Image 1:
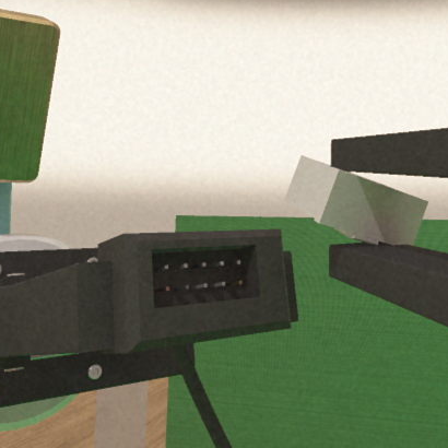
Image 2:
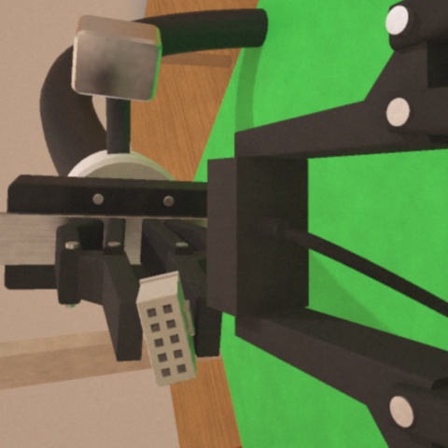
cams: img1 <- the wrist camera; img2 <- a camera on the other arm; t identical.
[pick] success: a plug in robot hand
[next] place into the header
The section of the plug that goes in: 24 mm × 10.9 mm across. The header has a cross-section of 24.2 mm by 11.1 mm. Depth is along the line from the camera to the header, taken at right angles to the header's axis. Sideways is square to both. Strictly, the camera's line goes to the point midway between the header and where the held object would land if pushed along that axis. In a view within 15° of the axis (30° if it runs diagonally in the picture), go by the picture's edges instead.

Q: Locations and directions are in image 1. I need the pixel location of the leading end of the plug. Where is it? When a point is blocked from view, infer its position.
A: (333, 191)

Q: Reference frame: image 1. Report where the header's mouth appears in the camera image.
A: (208, 274)

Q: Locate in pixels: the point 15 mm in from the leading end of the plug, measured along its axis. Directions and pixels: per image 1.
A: (370, 208)

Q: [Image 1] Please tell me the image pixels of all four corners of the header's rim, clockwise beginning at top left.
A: (151, 249), (255, 244), (260, 296), (154, 308)

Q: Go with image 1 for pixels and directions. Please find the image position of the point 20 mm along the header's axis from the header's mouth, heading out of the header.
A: (262, 262)

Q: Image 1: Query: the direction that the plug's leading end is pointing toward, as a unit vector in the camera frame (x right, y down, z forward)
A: [-0.48, -0.15, 0.86]

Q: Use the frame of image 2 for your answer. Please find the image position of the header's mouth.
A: (232, 223)

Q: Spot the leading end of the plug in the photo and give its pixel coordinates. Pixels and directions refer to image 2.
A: (166, 340)

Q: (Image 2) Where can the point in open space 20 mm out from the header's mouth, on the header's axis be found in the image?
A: (197, 219)

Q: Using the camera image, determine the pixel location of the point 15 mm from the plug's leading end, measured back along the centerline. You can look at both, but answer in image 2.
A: (168, 319)

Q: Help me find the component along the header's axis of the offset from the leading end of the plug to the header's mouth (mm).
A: 6.9 mm

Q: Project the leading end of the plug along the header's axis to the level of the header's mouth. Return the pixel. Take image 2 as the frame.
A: (178, 347)

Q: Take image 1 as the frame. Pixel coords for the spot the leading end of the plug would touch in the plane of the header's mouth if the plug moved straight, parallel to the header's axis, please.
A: (315, 197)

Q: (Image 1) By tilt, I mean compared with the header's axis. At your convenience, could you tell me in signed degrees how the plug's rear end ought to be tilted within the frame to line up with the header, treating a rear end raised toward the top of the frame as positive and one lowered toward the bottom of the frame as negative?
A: +24°

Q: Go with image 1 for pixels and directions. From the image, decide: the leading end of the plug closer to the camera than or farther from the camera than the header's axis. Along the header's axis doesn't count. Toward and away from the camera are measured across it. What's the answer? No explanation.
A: farther

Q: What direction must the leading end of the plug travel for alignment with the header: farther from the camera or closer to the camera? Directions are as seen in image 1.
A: closer

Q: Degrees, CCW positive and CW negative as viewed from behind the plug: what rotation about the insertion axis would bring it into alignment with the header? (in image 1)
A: 14°

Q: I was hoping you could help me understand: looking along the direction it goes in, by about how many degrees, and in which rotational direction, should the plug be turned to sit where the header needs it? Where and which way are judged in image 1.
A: 14° counterclockwise

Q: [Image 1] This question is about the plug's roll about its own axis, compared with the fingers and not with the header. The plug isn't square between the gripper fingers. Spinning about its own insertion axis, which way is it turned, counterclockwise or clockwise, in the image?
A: clockwise

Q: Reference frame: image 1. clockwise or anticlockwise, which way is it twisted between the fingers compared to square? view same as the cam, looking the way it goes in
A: clockwise

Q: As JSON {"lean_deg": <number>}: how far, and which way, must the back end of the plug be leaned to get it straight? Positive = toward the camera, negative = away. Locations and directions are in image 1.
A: {"lean_deg": -14}

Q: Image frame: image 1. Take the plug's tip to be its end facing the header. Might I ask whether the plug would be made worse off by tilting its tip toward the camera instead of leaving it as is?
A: No

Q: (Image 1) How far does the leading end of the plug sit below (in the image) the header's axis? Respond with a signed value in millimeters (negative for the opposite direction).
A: -9.8

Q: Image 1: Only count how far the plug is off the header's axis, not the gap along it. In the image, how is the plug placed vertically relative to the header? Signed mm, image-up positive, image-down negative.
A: +9.8 mm

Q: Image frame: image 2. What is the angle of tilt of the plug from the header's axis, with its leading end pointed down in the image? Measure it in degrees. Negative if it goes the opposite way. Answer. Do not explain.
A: 16

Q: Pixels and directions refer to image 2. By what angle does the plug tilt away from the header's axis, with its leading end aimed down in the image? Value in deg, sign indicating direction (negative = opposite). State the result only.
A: 16
